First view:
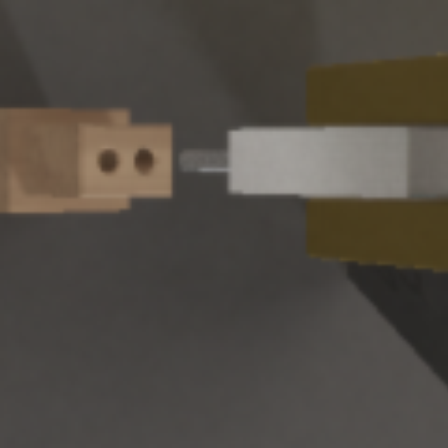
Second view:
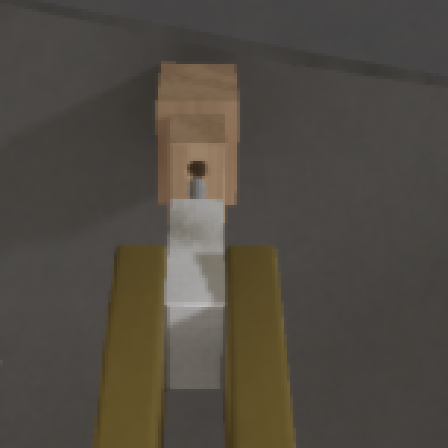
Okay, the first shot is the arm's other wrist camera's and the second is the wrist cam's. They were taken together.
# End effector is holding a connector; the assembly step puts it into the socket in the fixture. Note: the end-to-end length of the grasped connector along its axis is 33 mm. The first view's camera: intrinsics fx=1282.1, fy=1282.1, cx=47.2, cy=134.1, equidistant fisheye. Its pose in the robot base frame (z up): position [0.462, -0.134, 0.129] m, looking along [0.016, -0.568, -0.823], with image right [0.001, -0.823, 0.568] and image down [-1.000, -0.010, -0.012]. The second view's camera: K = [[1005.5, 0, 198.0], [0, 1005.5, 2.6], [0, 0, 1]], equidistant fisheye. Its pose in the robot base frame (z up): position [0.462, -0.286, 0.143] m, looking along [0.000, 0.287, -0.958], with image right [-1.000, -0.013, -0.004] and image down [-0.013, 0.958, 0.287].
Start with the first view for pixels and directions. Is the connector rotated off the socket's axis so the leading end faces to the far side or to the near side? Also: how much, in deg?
0°

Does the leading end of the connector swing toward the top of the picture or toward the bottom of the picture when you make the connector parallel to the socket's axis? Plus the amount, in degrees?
0°
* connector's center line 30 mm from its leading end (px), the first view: [426, 161]

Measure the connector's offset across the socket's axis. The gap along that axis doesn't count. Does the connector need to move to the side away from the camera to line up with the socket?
No

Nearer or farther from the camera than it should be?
farther
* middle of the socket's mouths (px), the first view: [128, 160]
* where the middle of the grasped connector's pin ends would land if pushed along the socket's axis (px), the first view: [147, 160]
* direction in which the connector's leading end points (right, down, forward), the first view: [-0.57, 0.01, 0.82]
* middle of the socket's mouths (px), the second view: [197, 186]
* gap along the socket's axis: 0.95 cm
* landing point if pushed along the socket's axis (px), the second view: [197, 169]
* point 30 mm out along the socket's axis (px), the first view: [328, 161]
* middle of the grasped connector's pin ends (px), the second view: [196, 201]
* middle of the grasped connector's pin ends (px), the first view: [203, 160]
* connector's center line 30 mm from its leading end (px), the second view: [195, 335]
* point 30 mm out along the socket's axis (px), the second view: [195, 306]
